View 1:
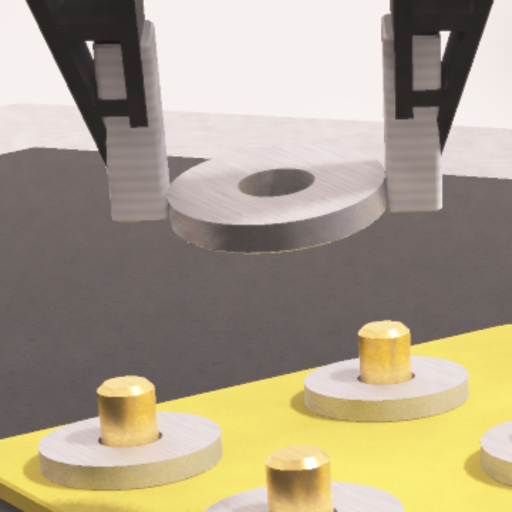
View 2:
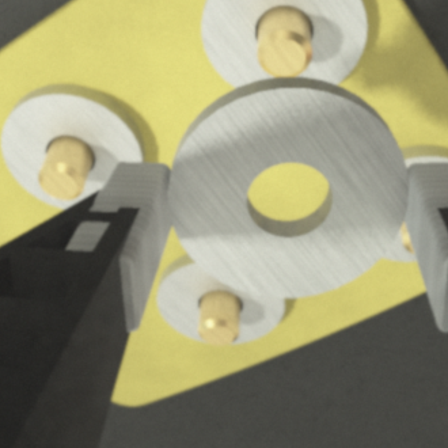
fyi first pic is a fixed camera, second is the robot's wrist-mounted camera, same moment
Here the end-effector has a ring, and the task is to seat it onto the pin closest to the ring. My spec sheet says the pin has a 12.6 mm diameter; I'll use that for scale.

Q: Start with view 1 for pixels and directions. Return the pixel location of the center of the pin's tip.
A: (297,452)
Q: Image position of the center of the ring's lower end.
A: (280,210)
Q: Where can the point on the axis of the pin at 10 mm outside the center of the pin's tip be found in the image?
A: (293,402)
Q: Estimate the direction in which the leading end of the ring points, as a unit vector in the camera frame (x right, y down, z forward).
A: [0.06, 0.88, 0.48]
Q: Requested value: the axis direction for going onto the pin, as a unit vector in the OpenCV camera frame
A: [0.03, 0.95, 0.30]
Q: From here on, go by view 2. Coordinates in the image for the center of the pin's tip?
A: (284,57)
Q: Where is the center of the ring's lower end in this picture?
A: (287,185)
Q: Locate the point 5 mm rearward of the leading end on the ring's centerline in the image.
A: (289,199)
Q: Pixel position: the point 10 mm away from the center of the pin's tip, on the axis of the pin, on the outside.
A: (285,80)
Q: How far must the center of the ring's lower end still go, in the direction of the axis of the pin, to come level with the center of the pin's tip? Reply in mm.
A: 48 mm
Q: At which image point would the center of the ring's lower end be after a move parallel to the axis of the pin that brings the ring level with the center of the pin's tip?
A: (284,51)
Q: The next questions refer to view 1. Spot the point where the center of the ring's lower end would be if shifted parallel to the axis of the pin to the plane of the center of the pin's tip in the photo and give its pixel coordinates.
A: (296,454)
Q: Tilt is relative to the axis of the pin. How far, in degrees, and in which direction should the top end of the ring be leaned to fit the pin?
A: 3° to the right
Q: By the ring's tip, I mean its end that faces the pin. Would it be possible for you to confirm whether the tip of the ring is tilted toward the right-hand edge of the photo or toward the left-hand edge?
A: It is tilted toward the right-hand edge.
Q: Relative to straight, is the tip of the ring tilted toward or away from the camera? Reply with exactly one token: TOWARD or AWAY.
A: AWAY
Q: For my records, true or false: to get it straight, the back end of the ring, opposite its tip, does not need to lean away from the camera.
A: False
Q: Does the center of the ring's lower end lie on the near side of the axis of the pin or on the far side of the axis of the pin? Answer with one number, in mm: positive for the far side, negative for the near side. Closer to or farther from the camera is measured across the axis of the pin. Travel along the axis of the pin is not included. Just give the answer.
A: -2
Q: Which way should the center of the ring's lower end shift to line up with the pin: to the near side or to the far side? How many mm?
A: Far side, 2 mm
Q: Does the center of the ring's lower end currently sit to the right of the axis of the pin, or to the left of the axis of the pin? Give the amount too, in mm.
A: 0 mm
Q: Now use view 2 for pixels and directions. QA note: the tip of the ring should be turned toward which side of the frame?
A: Right
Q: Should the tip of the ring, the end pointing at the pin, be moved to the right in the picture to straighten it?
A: Yes
